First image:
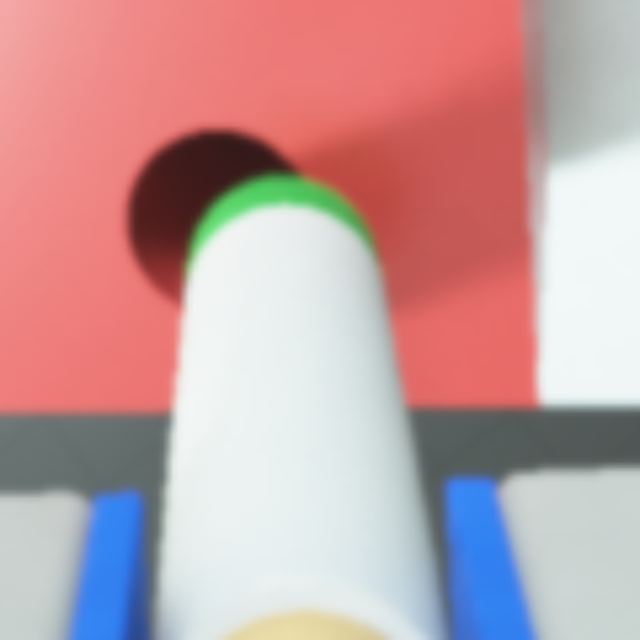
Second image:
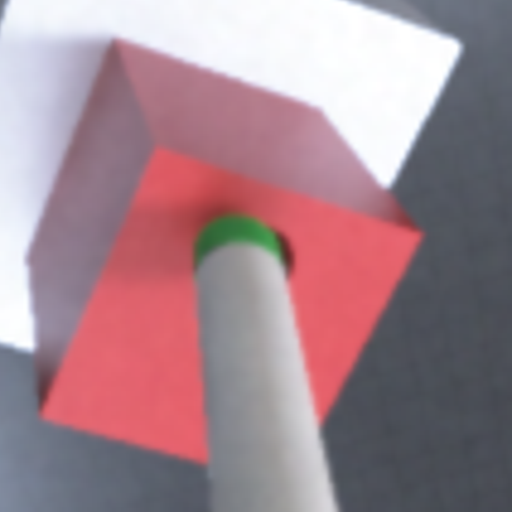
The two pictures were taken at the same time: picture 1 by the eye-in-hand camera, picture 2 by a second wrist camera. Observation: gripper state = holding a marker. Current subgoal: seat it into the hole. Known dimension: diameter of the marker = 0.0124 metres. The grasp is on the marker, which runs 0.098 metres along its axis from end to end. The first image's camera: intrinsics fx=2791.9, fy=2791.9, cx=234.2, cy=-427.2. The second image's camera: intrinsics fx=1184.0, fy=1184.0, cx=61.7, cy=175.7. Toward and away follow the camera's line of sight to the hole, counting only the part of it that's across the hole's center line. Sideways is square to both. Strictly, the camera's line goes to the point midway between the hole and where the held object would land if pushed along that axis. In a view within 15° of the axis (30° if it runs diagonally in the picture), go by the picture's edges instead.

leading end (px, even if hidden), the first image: (284, 268)
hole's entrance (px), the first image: (220, 222)
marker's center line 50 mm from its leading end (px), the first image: (295, 519)
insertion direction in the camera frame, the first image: [0.12, -0.06, 0.99]
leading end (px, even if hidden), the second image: (234, 249)
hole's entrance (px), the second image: (251, 263)
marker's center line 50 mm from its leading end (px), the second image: (266, 470)
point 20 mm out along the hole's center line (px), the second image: (284, 333)
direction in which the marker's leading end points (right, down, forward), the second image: [0.06, -0.42, 0.91]
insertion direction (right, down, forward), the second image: [-0.07, -0.40, 0.91]
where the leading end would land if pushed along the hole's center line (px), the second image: (230, 241)
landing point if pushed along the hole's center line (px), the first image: (288, 256)

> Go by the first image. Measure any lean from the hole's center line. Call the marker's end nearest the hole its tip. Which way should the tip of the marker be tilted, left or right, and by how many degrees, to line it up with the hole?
Right, 4.7 degrees

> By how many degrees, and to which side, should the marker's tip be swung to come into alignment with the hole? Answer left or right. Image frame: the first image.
4.7 degrees, right

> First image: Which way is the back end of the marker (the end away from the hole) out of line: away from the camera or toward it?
Toward it

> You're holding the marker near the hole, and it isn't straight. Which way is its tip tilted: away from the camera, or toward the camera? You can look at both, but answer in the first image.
away

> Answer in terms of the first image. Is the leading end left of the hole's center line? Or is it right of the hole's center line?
right

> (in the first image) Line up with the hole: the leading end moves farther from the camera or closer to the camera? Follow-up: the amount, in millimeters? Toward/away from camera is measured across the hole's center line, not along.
closer, 0.3 mm

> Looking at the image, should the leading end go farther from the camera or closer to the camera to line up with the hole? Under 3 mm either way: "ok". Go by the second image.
farther

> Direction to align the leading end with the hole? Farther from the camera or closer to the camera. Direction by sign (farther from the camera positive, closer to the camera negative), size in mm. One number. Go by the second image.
4.9
